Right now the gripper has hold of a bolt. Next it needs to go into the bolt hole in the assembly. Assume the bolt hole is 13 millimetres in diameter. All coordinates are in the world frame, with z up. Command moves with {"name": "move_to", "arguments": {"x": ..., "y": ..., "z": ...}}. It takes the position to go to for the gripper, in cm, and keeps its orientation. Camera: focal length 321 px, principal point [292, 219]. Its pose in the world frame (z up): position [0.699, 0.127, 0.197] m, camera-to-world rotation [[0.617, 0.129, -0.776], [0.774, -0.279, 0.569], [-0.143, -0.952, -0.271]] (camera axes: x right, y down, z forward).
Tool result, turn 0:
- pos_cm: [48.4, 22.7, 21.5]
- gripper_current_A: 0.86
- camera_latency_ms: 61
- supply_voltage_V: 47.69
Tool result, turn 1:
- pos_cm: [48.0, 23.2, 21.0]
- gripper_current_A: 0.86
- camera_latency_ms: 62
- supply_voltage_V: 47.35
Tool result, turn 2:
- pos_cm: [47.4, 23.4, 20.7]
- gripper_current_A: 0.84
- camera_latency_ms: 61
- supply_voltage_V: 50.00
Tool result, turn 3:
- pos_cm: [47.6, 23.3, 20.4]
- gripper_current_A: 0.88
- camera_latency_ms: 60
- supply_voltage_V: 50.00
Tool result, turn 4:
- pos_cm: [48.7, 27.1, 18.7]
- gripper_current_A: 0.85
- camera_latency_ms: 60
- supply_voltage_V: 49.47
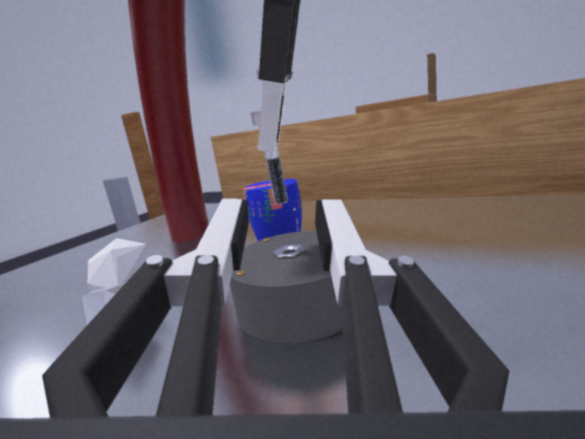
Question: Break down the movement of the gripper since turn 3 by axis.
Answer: [1.1, 3.8, -1.7]
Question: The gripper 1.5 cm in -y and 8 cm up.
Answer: {"name": "move_to", "arguments": {"x": 48.7, "y": 25.6, "z": 26.7}}
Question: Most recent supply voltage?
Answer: 49.47 V
